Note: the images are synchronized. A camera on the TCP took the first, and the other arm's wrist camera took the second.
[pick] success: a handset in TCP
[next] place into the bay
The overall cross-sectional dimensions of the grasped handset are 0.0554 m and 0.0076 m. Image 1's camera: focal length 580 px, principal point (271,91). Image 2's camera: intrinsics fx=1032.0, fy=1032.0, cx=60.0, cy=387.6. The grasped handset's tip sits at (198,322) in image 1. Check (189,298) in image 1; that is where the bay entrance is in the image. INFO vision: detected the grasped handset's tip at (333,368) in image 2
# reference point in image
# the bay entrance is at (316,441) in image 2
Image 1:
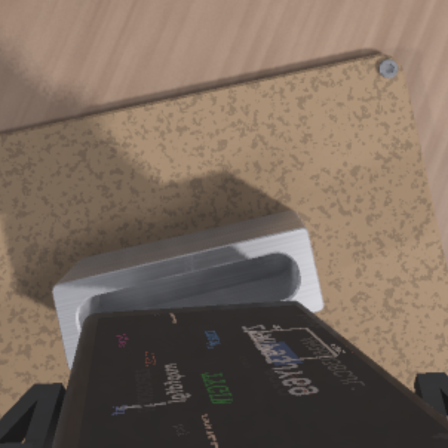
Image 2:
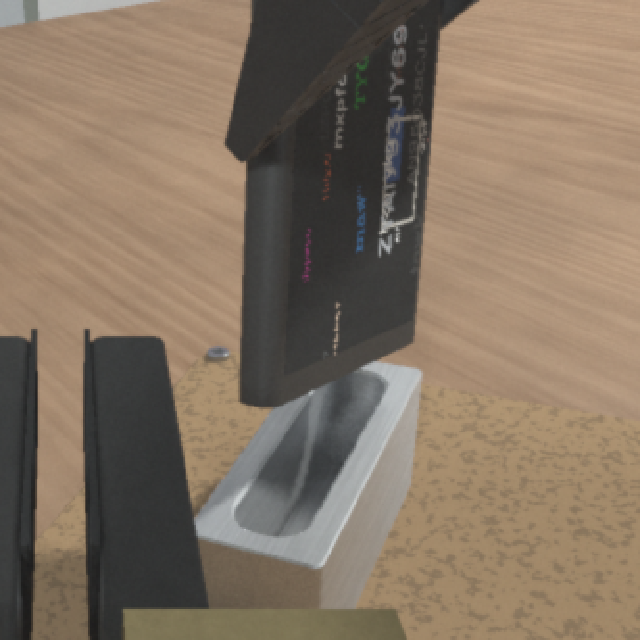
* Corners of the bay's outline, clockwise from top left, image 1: (74,300), (292,249), (302,296), (84,348)
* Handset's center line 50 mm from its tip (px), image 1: (235,401)
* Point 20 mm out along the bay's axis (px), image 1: (183,325)
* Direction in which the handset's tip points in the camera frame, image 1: [-0.25, 0.12, 0.96]
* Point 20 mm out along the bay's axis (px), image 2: (320,348)
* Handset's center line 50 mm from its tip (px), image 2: (350,86)
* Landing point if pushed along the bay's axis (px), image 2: (330,436)
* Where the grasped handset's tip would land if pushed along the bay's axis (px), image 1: (201,302)
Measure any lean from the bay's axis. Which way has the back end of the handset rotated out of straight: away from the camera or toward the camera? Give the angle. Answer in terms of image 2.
Away from the camera, 12°
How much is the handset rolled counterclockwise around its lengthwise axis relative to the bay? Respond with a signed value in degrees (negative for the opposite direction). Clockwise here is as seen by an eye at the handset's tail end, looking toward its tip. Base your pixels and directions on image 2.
-13
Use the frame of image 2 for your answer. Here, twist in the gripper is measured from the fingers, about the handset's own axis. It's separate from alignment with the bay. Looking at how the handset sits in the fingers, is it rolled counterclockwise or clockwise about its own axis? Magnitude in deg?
Clockwise, 2°
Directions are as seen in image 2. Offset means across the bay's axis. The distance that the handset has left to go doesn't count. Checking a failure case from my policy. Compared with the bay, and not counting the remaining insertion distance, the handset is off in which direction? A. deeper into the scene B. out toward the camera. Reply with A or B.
A
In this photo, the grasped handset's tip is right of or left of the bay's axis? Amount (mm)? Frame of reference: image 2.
Right, 2 mm
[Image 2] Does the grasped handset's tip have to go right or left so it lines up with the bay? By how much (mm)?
Left, 2 mm
